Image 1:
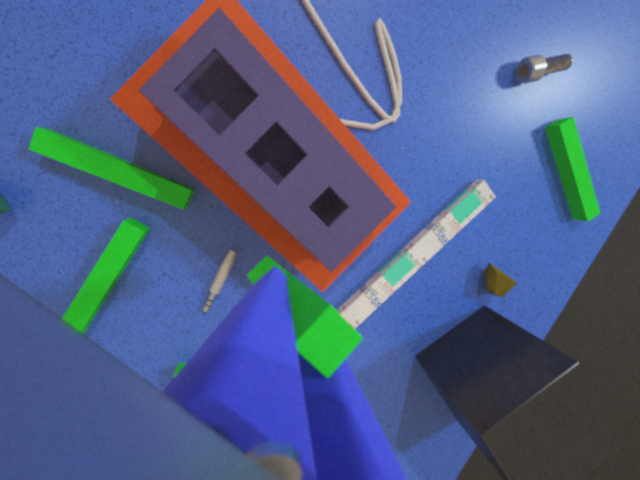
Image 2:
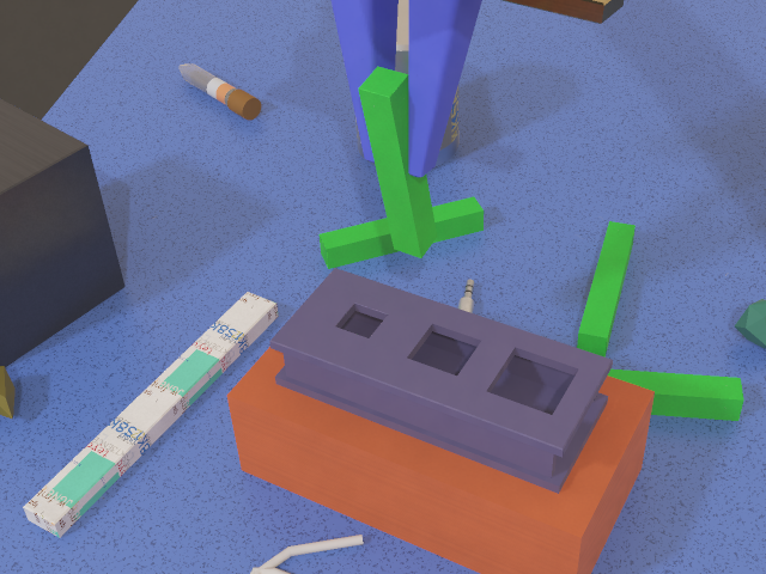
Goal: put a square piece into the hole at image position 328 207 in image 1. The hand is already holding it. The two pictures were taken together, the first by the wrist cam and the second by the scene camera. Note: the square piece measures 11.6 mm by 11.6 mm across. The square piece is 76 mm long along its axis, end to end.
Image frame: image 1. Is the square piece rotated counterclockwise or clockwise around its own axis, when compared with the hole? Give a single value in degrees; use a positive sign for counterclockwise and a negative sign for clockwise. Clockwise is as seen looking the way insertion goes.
-3

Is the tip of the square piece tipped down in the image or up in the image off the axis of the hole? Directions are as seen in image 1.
Down

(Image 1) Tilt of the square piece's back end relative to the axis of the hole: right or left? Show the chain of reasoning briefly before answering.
Tip at (266, 274)
50 mm back along its center line: (297, 307)
If it were straight, that would be at (271, 329)
The difference has a component of 27.0 px right
At about 3.54 px/mm, that's 27.0 / 3.54 = 7.6 mm
Its back end leans asin(7.6 / 50) = 9° that way, so its tip points left
So: Right

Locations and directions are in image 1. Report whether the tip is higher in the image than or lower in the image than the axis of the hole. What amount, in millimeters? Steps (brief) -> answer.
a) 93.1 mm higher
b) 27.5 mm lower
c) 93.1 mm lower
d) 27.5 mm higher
Tip at (266, 274), hole at (328, 207)
Gap along the axis ≈ 5.4 mm
Pushed straight in, it lands at (265, 270)
Its miss has a component of 60.5 px down in the image
Scale that way ≈ 2.2 px/mm
Offset = 60.5 / 2.2 = 27.5 mm
So: b

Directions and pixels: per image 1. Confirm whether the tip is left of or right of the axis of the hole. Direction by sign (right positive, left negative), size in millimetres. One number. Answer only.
-28.6

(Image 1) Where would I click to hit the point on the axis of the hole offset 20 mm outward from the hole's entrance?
(339, 213)

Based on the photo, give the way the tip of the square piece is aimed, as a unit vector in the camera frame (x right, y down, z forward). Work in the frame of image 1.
[-0.35, -0.09, 0.93]

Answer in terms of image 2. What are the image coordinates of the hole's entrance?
(361, 320)

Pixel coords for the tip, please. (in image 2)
(415, 243)

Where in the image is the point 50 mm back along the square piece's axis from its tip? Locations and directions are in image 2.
(395, 141)

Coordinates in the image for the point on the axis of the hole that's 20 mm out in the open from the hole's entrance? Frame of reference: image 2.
(358, 276)

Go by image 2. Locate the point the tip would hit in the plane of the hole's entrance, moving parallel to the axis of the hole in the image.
(416, 254)

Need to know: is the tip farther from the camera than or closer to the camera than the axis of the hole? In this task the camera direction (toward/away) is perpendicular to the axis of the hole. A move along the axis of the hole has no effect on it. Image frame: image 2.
Farther

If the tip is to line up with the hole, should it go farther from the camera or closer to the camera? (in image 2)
Closer

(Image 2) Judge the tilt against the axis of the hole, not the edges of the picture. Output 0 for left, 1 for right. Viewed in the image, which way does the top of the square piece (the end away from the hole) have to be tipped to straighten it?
1
